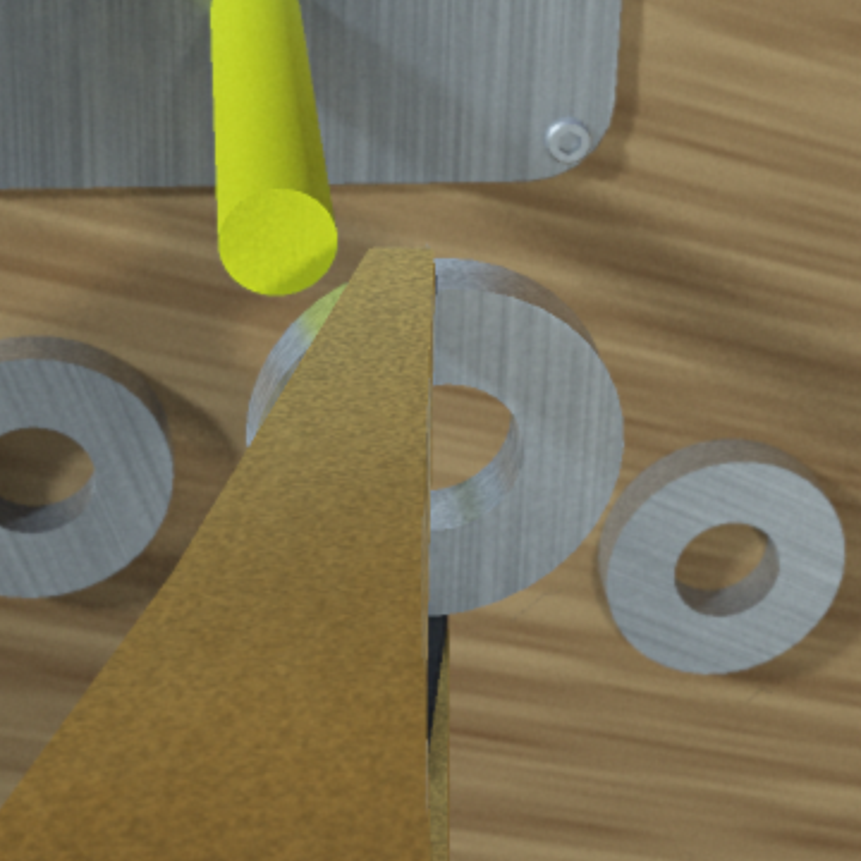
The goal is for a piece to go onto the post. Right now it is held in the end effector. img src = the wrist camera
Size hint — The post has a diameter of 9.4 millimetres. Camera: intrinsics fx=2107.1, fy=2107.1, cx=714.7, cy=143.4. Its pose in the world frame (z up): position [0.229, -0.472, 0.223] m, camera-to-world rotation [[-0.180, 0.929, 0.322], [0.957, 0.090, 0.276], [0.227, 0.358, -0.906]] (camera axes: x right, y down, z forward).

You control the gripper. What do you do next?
Move the piece 9.8 mm left and 17.2 mm towards the camera. Then slide it straight on.

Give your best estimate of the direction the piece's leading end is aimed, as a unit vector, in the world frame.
[-0.01, -0.04, -1.00]

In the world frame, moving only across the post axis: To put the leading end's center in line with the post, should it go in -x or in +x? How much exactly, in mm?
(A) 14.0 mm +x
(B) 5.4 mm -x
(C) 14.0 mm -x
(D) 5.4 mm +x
C

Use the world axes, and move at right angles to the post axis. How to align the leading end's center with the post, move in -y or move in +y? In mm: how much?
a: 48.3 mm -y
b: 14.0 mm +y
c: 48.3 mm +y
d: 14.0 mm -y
d

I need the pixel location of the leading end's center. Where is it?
(430, 420)

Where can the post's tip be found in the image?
(278, 242)

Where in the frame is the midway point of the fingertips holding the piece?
(413, 448)

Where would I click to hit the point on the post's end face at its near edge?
(268, 189)

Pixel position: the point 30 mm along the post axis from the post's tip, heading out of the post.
(296, 419)

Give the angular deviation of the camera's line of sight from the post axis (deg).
24°

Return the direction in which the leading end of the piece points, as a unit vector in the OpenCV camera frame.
[-0.26, -0.37, 0.89]

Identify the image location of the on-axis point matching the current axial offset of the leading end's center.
(279, 255)

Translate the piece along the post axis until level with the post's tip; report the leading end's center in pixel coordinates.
(427, 405)
